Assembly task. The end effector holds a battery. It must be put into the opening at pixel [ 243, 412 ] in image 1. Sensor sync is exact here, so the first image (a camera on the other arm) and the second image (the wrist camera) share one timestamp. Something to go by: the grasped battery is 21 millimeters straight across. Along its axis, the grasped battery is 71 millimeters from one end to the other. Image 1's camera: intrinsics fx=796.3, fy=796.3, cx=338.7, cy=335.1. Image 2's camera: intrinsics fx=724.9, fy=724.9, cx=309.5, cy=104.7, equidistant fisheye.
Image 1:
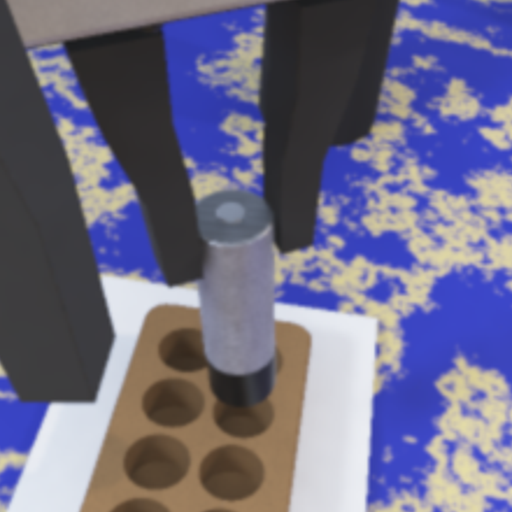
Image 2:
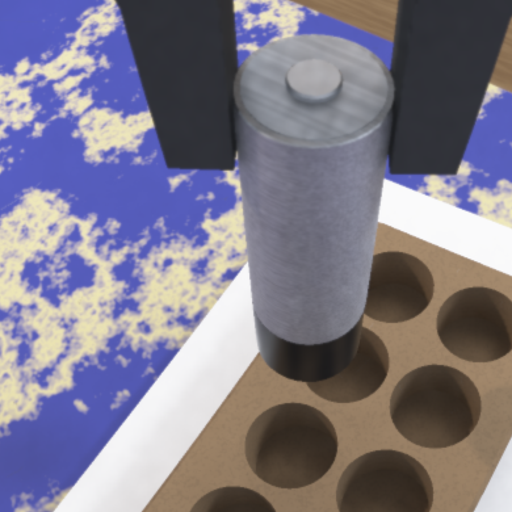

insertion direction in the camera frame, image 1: [-0.15, 0.66, 0.73]
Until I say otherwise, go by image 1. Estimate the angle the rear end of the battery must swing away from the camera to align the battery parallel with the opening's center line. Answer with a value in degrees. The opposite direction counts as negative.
3
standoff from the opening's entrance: 0.0358 m
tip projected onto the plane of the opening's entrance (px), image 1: x=236, y=444
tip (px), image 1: x=242, y=380
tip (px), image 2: x=308, y=336
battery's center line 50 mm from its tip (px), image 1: x=235, y=271
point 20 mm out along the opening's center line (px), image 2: x=280, y=417
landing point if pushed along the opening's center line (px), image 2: x=321, y=399
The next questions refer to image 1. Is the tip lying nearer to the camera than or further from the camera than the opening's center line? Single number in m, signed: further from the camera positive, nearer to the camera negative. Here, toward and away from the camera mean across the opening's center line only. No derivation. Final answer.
-0.0139
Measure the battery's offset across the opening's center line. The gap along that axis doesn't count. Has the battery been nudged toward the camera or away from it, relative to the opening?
Toward it
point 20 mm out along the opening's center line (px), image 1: x=246, y=378
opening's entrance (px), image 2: x=290, y=444
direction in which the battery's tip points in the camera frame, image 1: [-0.05, 0.63, 0.77]
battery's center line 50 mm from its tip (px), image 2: x=311, y=183
